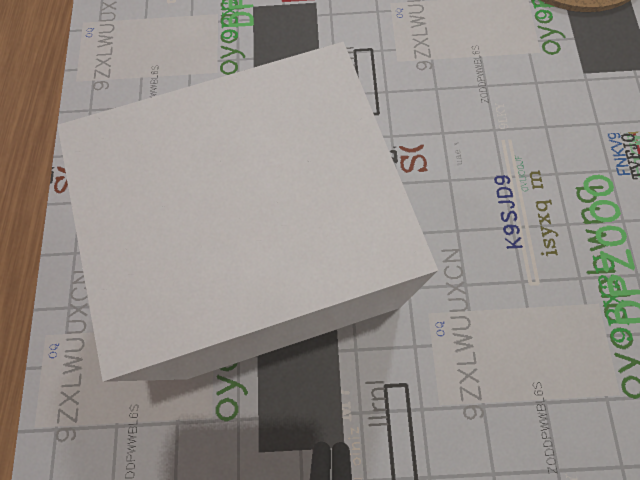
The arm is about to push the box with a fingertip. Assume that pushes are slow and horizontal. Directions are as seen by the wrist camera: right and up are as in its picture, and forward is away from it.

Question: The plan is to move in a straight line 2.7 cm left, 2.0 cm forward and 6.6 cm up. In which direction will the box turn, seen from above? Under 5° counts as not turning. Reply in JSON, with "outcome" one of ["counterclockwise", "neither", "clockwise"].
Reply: {"outcome": "neither"}

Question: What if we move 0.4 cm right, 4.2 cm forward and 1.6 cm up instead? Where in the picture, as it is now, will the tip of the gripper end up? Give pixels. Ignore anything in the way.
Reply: (338, 385)
